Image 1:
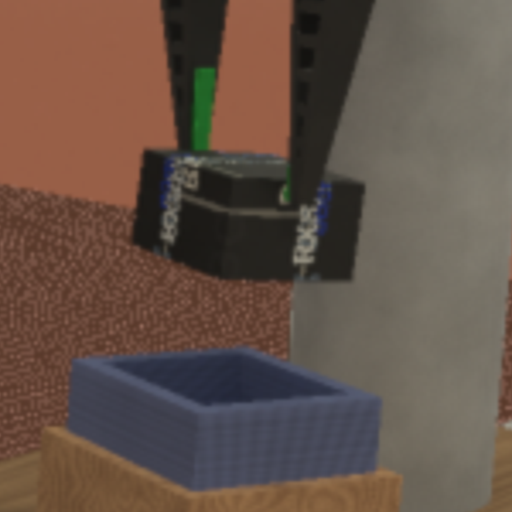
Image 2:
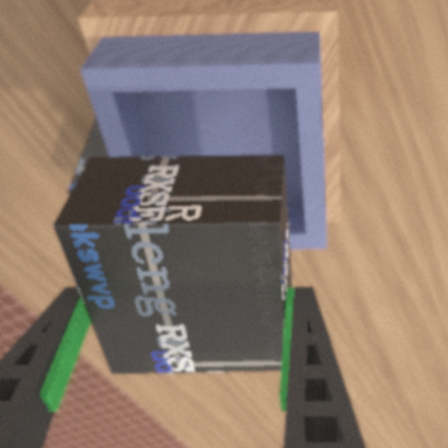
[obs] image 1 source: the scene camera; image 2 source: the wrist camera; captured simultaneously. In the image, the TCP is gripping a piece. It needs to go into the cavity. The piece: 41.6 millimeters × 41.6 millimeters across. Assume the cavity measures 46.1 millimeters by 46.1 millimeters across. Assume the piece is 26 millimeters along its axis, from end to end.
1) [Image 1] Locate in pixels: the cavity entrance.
(224, 377)

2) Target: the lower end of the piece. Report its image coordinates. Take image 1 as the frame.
(239, 263)

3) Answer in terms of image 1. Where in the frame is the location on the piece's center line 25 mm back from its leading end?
(252, 169)

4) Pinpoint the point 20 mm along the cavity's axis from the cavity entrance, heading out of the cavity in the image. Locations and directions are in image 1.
(229, 303)

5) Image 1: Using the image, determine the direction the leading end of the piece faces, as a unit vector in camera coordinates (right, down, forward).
[-0.12, 0.99, 0.09]

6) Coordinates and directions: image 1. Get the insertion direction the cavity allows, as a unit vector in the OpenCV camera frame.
[-0.06, 0.99, 0.09]

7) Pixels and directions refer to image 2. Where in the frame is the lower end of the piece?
(202, 233)

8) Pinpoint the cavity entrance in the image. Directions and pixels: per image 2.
(218, 170)

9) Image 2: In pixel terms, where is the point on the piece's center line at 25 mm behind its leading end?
(186, 304)

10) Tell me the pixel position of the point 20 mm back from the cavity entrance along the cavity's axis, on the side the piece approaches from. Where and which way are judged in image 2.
(208, 213)

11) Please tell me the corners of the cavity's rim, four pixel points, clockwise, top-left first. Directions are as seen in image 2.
(112, 92), (295, 87), (306, 234), (156, 236)

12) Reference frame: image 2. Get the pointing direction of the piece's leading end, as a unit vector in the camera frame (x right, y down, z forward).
[-0.02, -0.69, 0.72]

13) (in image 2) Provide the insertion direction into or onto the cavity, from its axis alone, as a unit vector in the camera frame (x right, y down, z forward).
[0.00, -0.73, 0.69]

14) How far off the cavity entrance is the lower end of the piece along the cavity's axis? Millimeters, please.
30.5 mm

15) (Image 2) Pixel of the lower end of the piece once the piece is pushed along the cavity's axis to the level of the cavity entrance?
(219, 164)

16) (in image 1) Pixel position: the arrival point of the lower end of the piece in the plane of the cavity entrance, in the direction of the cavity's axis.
(231, 377)

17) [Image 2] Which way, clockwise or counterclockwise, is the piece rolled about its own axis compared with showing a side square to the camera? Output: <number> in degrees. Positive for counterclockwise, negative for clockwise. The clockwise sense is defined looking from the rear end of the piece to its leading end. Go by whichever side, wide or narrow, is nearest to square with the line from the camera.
19

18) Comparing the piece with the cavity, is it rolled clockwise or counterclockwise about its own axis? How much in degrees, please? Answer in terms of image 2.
clockwise, 1°

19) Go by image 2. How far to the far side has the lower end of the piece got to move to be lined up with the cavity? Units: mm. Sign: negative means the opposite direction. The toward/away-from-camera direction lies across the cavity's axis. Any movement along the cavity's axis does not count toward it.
2.0

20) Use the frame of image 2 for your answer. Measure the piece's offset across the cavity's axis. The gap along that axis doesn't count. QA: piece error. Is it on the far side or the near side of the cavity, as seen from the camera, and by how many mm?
Near side, 2.0 mm

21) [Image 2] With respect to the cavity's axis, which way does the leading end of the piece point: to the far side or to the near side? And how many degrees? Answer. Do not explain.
far side, 3°

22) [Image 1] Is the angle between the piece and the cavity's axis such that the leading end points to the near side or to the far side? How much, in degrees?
near side, 1°
